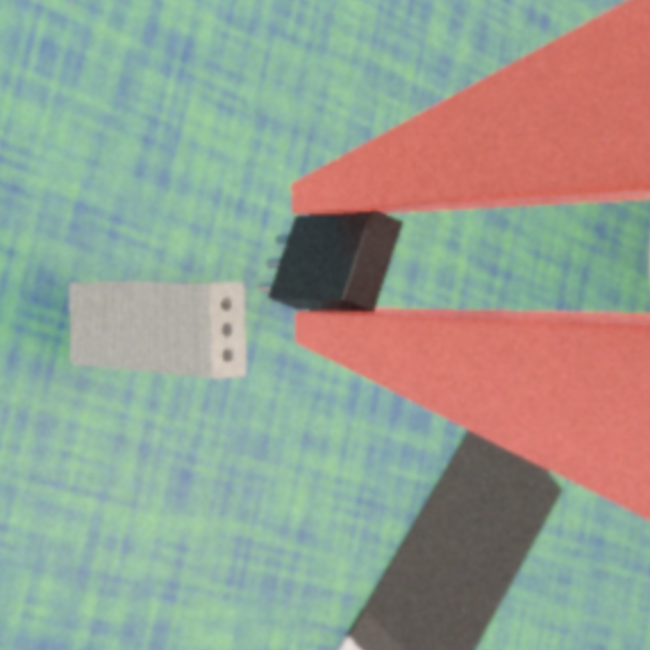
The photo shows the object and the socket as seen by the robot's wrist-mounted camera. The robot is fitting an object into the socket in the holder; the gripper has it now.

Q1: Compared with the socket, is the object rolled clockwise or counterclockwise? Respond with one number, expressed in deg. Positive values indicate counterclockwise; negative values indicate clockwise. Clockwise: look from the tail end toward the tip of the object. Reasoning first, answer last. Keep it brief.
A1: Across its tip, its midline runs from [261, 291] to [280, 235]
Matched to the socket, that would run from [271, 293] to [269, 233]
So it's rolled about 22° clockwise
Answer: -22
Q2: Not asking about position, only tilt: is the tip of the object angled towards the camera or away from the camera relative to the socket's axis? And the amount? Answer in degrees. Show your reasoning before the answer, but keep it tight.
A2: Tip at [270, 263]
20 mm back along its center line: [340, 261]
If it were straight, that would be at [378, 261]
The difference has a component of 33.3 px towards the camera
At about 6.02 px/mm, that's 33.3 / 6.02 = 5.5 mm
Its tail end leans asin(5.5 / 20) = 16° that way, so its tip points away from the camera
Answer: Away, 16°
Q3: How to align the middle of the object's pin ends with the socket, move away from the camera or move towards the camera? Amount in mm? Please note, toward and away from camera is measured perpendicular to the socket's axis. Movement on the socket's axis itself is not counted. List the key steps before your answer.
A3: Tip at [270, 263], socket at [228, 330]
Gap along the axis ≈ 4.2 mm
Pushed straight in, it lands at [250, 263]
Its miss has a component of 22.0 px away from the camera
Scale that way ≈ 5.68 px/mm
Offset = 22.0 / 5.68 = 3.9 mm
Answer: Towards, 3.9 mm
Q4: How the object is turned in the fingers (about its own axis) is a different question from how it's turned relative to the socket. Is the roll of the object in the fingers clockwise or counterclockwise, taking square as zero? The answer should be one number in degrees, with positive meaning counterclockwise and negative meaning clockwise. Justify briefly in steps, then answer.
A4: Across its tip, its midline runs from [261, 291] to [280, 235]
Square in the fingers, that would run from [271, 293] to [269, 233]
So it's rolled about 22° clockwise
Answer: -22
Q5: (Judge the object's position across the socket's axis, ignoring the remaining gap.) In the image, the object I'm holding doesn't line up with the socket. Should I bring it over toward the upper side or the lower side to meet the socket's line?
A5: lower
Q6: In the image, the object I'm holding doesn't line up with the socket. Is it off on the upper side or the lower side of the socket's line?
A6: upper
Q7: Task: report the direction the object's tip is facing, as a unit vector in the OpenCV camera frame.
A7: [-0.24, 0.04, 0.97]
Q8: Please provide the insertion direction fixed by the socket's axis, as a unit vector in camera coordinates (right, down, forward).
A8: [-0.50, 0.03, 0.86]
